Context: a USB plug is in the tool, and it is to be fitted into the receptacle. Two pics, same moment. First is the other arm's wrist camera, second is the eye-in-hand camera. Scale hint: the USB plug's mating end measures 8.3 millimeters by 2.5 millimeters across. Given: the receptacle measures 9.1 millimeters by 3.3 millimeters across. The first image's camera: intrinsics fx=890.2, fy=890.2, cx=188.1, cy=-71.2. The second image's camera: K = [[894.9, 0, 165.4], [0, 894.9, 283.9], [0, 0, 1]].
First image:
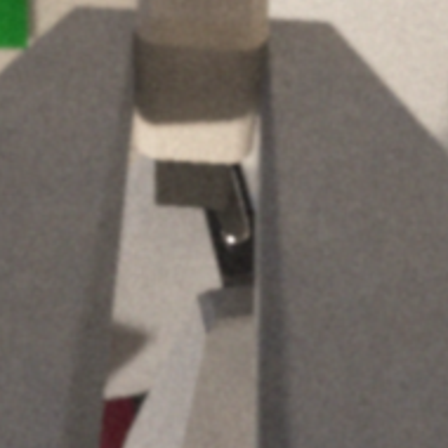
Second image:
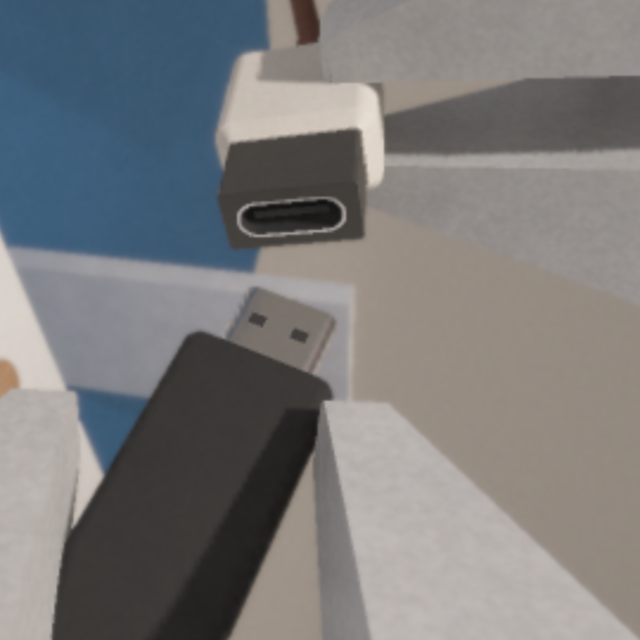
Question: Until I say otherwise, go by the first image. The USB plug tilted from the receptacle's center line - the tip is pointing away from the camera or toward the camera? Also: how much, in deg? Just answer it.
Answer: 18.5 degrees toward
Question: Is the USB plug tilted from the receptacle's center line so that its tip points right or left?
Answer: Left
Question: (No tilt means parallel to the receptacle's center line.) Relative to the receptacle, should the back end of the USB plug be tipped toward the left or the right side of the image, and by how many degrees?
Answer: Toward the left side, 4.1 degrees
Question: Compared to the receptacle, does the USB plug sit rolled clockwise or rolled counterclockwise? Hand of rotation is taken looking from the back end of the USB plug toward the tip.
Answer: Clockwise
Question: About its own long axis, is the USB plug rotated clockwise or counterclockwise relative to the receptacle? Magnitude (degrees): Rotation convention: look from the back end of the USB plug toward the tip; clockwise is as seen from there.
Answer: 16.8 degrees clockwise
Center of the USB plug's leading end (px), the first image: (228, 198)
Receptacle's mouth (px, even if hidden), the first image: (194, 147)
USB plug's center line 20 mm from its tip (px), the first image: (234, 240)
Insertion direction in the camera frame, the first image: [0.03, -0.75, -0.66]
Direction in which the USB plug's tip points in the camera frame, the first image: [-0.07, -0.50, -0.86]
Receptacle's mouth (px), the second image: (290, 216)
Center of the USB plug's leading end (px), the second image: (292, 306)
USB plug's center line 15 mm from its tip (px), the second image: (217, 451)
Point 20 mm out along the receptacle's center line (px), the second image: (267, 387)
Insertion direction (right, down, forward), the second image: [0.18, -0.67, 0.72]
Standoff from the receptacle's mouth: 8 mm
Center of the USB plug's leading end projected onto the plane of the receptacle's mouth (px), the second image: (299, 247)
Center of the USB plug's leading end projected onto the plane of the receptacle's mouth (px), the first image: (233, 152)
